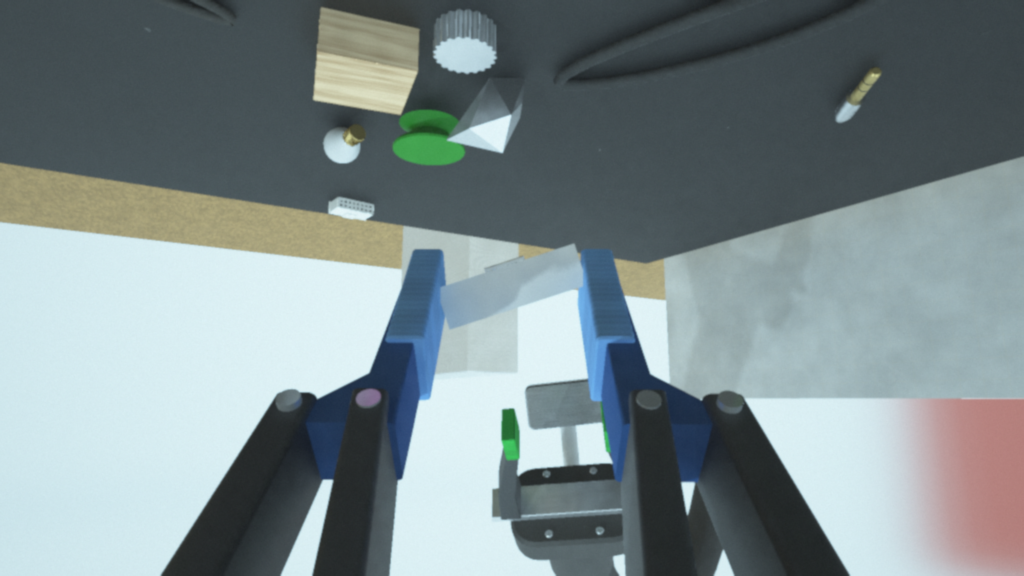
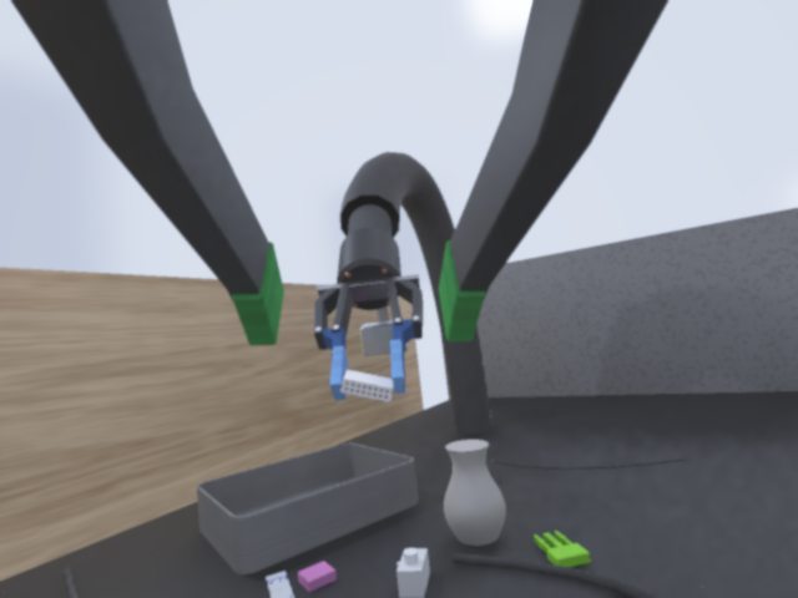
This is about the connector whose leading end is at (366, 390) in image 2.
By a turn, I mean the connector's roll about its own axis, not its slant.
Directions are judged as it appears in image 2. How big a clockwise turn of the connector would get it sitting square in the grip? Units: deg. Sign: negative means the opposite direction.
-18

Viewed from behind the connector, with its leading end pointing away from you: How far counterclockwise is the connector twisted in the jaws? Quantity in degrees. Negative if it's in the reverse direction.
18

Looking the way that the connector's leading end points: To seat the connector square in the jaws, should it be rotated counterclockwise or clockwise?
Clockwise

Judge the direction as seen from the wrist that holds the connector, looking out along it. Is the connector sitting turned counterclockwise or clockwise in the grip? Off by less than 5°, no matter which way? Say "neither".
Counterclockwise
